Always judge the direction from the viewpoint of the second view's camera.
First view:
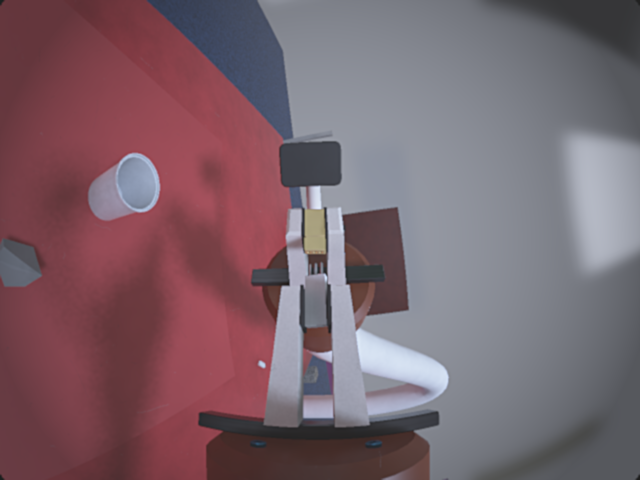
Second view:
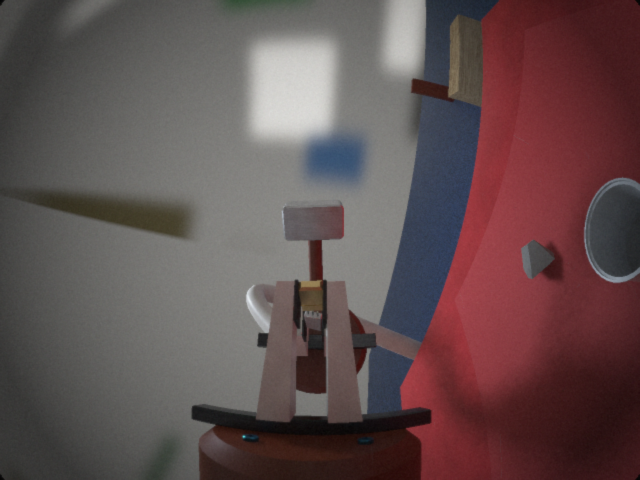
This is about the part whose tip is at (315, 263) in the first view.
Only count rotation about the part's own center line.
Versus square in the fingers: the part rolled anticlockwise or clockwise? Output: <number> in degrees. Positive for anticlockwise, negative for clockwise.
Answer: -14
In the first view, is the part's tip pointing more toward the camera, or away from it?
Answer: away
